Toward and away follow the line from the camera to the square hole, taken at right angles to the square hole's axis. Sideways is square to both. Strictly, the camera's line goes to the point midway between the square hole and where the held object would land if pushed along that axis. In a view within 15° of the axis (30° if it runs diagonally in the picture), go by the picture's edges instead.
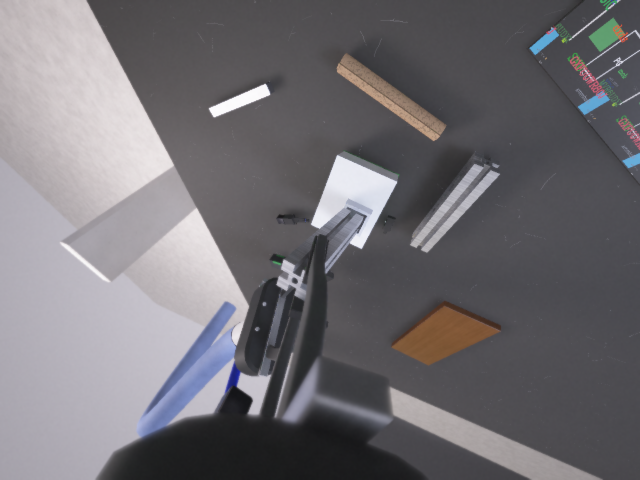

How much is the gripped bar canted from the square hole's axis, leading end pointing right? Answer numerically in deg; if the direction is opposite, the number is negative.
6
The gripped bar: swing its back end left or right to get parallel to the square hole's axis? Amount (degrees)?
6° right
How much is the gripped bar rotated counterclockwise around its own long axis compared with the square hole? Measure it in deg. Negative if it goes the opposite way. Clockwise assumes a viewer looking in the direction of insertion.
3
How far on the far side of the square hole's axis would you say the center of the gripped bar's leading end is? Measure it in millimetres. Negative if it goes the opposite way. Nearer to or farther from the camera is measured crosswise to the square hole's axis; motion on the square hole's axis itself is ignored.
0.9
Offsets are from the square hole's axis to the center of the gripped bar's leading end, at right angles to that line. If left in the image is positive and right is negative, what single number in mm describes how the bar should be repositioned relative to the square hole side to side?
-1.9 mm
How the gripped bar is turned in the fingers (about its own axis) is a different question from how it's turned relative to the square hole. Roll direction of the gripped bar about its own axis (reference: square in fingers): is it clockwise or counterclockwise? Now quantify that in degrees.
3° counterclockwise
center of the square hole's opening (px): (352, 220)
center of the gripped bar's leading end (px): (349, 221)
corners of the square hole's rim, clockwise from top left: (347, 206), (367, 215), (358, 234), (338, 224)
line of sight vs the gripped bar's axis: 25°
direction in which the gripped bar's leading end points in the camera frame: [0.39, -0.38, 0.84]
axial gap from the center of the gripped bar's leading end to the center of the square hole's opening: 3.1 mm
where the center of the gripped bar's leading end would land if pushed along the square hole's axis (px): (350, 220)
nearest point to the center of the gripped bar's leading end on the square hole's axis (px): (352, 221)
